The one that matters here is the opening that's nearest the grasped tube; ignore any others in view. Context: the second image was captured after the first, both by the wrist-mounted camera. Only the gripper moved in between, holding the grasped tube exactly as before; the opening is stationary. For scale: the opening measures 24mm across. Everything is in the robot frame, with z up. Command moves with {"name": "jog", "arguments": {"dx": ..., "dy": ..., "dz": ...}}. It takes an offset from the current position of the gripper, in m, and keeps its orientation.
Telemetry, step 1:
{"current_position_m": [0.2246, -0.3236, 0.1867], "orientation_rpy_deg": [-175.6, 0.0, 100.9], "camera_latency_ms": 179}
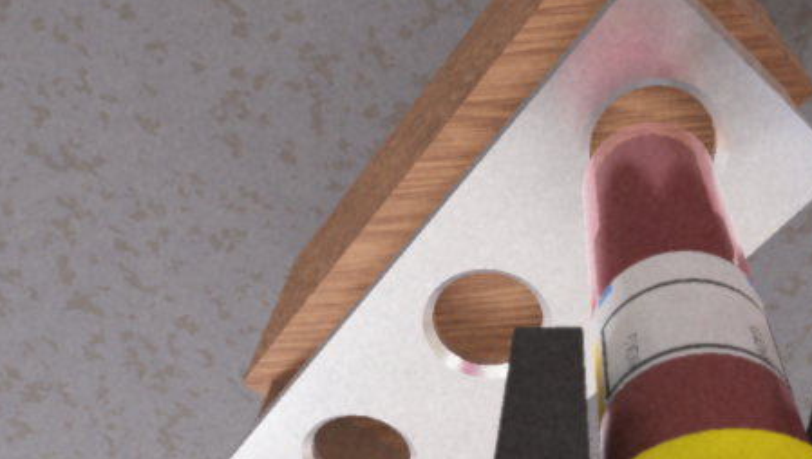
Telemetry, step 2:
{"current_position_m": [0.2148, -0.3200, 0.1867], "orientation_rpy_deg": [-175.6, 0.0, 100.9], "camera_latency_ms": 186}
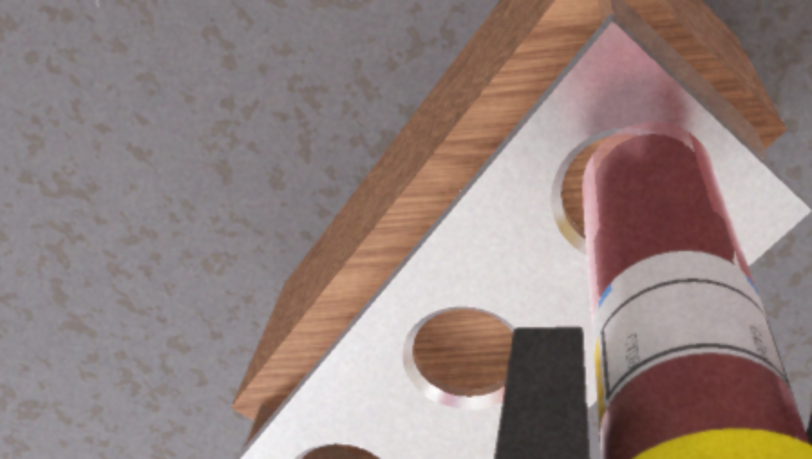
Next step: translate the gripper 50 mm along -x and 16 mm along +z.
{"name": "jog", "arguments": {"dx": -0.0500, "dy": 0.0000, "dz": 0.0160}}
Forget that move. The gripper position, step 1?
[0.2246, -0.3236, 0.1867]
